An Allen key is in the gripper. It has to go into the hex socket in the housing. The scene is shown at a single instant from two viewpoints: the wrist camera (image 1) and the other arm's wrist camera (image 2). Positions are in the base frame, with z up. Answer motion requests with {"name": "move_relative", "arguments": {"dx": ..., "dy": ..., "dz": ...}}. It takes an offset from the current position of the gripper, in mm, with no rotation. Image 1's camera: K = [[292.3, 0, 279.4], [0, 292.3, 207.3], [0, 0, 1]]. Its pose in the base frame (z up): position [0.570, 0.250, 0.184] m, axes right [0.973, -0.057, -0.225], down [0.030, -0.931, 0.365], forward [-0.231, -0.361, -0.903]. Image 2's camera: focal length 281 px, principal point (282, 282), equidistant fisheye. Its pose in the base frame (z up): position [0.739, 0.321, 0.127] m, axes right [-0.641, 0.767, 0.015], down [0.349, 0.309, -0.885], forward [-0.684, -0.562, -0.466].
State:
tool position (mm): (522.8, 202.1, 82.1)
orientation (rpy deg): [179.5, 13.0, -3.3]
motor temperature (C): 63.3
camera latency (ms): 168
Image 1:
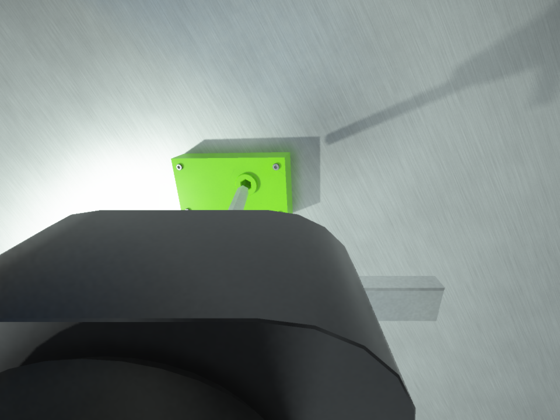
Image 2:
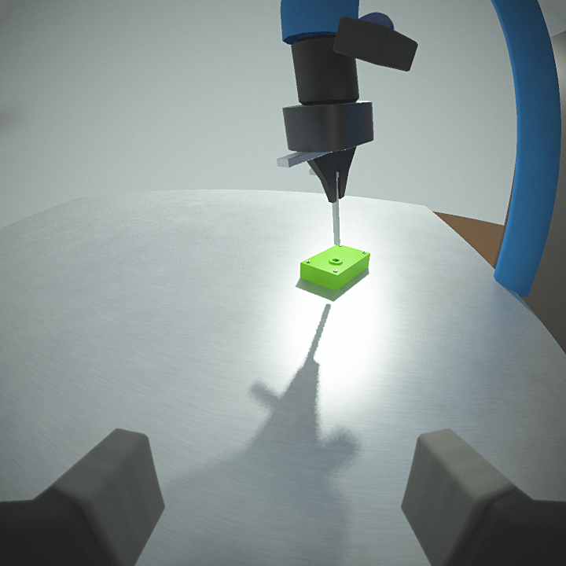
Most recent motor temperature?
63.3 C

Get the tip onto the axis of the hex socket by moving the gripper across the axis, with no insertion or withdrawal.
{"name": "move_relative", "arguments": {"dx": -5.3, "dy": -2.6, "dz": 0.0}}

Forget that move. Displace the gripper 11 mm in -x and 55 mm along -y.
{"name": "move_relative", "arguments": {"dx": -11.0, "dy": -55.0, "dz": 0.0}}
